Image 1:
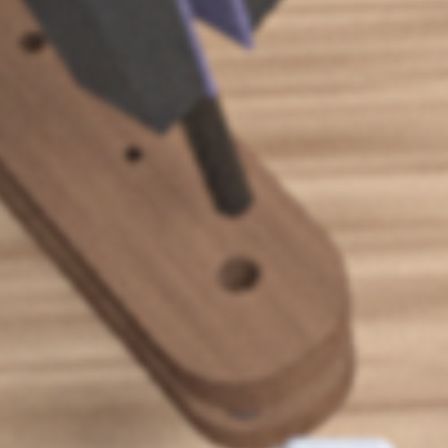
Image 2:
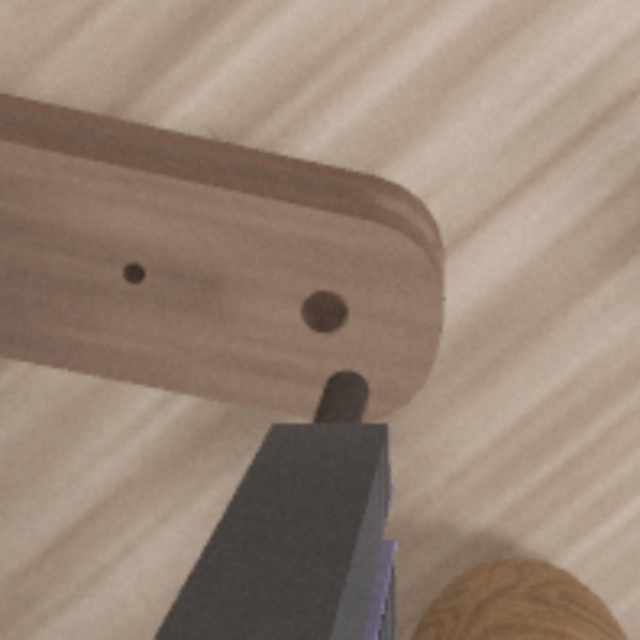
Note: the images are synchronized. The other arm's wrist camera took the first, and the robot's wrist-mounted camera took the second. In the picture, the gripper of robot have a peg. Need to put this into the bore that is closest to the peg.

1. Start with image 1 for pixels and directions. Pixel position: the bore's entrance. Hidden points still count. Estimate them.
(237, 272)
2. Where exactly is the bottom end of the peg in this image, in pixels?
(233, 199)
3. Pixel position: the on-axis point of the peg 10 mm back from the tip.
(210, 140)
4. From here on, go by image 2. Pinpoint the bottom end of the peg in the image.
(347, 391)
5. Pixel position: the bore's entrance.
(323, 313)
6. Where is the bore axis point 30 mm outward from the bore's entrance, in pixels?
(302, 416)
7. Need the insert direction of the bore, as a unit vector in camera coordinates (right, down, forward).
[-0.06, -0.32, 0.95]
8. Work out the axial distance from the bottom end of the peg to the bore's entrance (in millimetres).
20 mm
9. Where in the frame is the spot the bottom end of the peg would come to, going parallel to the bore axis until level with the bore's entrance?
(355, 325)
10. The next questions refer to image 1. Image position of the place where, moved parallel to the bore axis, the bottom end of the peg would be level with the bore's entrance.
(253, 298)
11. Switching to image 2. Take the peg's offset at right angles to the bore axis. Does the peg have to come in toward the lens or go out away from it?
in
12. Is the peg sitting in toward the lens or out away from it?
out
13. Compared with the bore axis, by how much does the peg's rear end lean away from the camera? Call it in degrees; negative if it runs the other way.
+4.0
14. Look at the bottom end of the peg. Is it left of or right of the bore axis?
right
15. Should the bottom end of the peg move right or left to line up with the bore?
left
